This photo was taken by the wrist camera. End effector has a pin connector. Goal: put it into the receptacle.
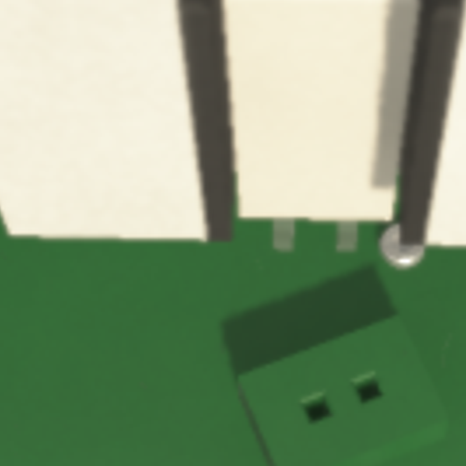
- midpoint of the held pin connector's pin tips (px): (315, 242)
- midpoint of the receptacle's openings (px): (342, 397)
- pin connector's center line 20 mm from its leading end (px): (318, 110)
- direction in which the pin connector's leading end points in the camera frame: [-0.01, 0.38, 0.93]
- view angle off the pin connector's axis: 27 degrees
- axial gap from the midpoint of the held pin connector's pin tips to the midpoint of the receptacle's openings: 18.8 mm
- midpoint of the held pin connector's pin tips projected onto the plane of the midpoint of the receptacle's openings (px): (313, 333)
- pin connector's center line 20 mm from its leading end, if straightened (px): (318, 110)

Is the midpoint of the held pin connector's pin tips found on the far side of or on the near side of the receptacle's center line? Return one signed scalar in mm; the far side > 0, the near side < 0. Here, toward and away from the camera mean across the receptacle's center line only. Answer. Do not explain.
6.2

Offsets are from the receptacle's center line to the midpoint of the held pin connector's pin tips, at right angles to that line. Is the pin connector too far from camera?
Yes

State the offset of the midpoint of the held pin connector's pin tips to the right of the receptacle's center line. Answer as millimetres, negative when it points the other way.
-3.0

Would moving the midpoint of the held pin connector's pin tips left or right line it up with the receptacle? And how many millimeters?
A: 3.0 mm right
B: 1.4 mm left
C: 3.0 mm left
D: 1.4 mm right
A

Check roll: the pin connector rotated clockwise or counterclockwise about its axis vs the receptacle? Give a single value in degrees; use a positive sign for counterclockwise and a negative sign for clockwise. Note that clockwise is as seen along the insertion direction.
-24

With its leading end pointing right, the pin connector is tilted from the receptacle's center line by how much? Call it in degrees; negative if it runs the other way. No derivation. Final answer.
0
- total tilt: 0 degrees
